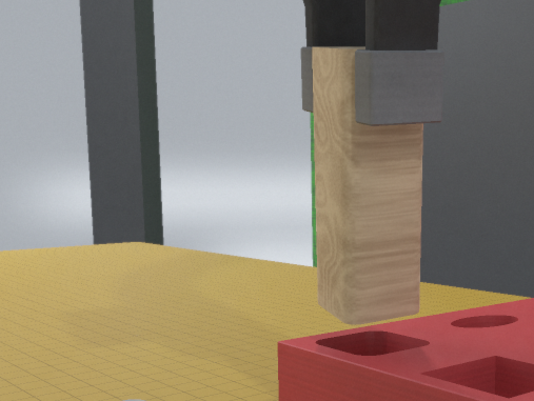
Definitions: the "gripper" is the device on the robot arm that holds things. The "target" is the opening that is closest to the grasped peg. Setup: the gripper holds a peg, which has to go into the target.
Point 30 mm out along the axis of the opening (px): (372, 240)
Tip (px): (368, 306)
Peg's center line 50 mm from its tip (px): (367, 131)
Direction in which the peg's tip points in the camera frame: [-0.01, 0.95, 0.31]
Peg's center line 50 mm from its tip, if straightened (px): (367, 130)
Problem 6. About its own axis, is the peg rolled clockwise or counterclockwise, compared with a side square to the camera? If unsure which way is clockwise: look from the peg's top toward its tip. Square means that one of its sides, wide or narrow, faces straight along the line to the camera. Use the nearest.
Counterclockwise
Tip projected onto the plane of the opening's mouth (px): (368, 344)
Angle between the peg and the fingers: 0°
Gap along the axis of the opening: 11.1 mm
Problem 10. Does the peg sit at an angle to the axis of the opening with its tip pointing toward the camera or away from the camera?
Away
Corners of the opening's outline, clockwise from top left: (307, 341), (377, 329), (438, 343), (366, 357)
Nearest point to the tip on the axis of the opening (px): (372, 305)
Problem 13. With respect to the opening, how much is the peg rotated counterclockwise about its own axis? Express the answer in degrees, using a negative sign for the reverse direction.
-13
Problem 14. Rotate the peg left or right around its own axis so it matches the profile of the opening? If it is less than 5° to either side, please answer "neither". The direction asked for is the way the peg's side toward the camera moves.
Right
